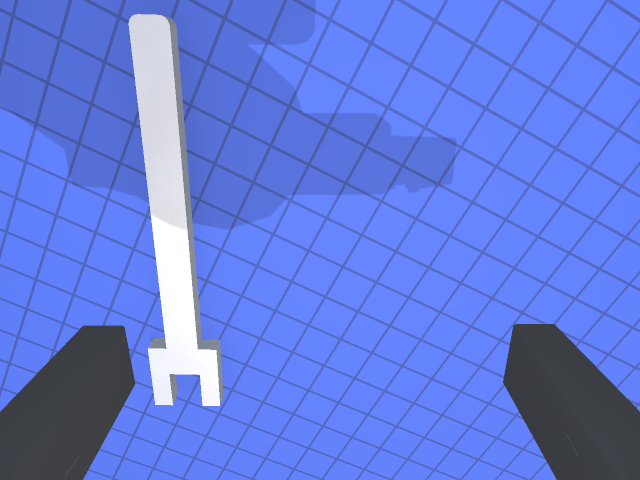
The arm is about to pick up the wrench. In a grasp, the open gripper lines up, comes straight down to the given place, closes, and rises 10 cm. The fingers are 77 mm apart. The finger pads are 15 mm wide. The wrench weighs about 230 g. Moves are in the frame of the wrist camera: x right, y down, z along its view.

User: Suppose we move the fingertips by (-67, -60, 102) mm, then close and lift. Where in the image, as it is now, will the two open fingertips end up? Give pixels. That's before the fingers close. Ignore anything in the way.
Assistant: (68, 153) and (251, 153)

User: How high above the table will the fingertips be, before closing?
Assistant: 5 mm

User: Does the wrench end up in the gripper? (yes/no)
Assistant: yes
